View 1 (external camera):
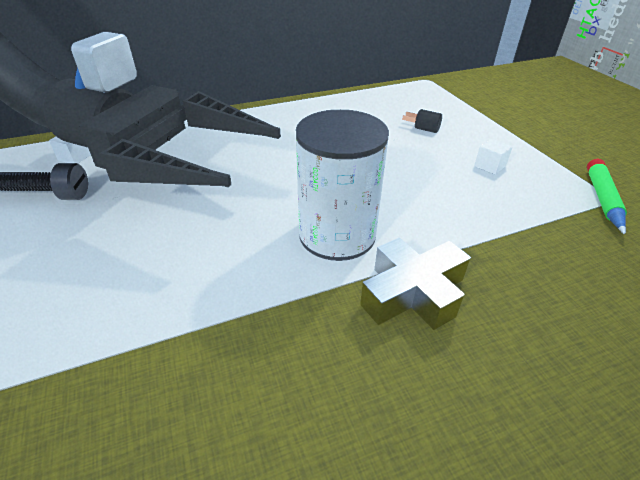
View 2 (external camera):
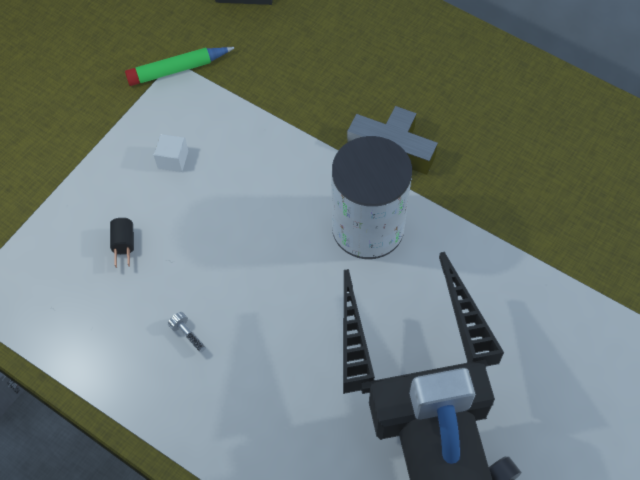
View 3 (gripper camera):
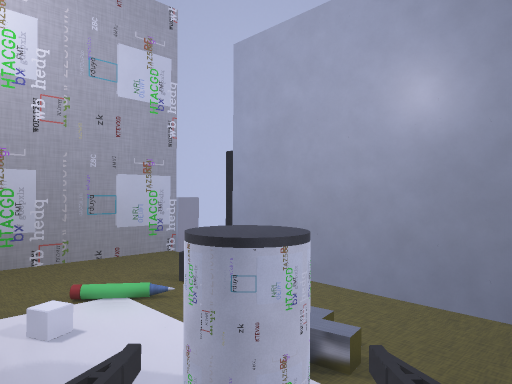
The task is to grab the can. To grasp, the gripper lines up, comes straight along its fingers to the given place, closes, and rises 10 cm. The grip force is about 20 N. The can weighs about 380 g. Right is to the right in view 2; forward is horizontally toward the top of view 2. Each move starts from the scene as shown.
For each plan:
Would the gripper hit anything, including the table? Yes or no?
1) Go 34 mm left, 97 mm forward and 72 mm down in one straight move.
Yes
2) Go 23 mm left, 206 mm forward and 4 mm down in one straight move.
Yes
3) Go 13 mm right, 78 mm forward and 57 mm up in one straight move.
Yes
